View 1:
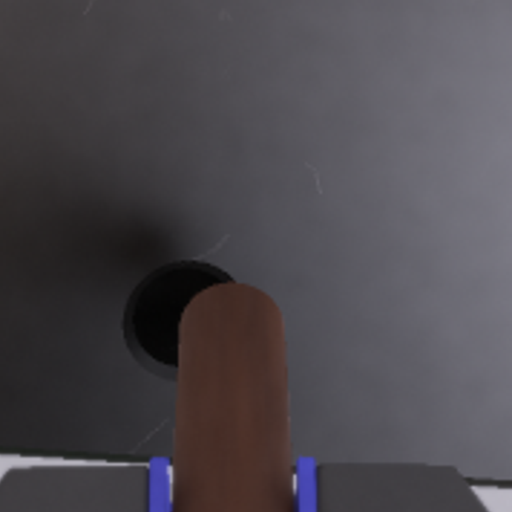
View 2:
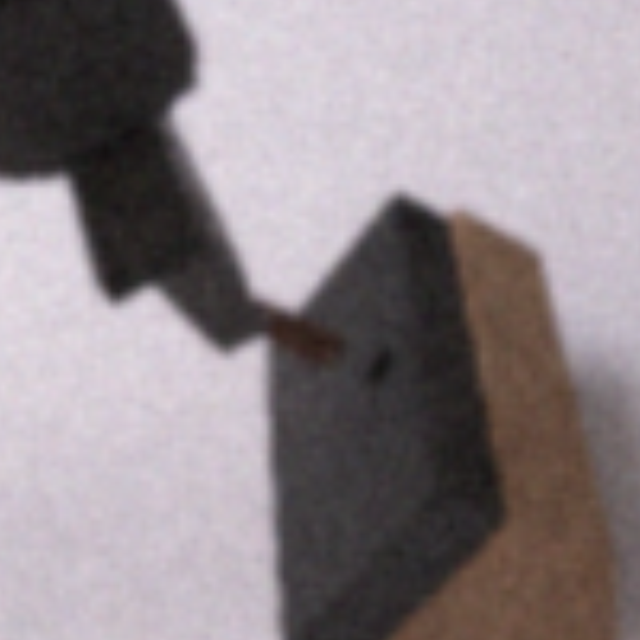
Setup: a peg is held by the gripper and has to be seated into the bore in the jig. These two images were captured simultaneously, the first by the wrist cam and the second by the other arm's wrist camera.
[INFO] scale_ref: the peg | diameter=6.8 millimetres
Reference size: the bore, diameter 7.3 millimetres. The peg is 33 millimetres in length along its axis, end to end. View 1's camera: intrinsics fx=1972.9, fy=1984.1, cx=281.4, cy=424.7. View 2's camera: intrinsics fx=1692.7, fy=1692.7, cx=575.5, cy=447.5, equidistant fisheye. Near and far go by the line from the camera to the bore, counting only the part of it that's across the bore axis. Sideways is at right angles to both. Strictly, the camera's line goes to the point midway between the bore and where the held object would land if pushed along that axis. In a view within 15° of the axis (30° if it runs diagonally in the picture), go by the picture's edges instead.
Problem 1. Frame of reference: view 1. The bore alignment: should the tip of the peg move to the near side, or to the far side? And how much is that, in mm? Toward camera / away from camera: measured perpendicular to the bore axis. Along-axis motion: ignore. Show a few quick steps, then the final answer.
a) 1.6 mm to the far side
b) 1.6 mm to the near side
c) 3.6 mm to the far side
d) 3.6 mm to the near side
View 1: tip at (232, 330), bore at (186, 321)
View 2: tip at (331, 351), bore at (378, 365)
Let g be the gap along the axis, d the offset away from view 1's camera, and s the offset to the right in view 1
s ≈ 2.6 mm
In view 1 it looks 1.6 mm out along the axis: 0.37 g + 0.93 d - 0.02 s = 1.6
In view 2 it looks 8.8 mm out along the axis: 0.91 g - 0.03 d + 0.42 s = 8.8
Solving: g = 8.4 mm, d = -1.6 mm
=> a

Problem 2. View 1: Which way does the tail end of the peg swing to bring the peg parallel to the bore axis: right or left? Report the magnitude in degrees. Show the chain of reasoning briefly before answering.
Tip at (232, 330)
20 mm back along its center line: (232, 485)
If it were straight, that would be at (289, 455)
The difference has a component of 64.5 px left
At about 17.93 px/mm, that's 64.5 / 17.93 = 3.6 mm
Its tail end leans asin(3.6 / 20) = 10° that way, so its tip points right
=> 10° right

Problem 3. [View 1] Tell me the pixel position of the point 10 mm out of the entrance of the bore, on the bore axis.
(208, 375)

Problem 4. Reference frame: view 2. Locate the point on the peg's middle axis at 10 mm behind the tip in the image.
(290, 331)

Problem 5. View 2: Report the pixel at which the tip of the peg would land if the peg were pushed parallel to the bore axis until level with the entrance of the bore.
(370, 369)

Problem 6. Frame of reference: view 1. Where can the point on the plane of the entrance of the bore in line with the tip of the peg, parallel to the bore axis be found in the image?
(212, 287)

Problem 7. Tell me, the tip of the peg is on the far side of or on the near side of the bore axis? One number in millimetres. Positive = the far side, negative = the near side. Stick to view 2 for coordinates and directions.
2.7

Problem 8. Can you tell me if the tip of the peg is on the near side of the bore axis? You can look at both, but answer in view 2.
no
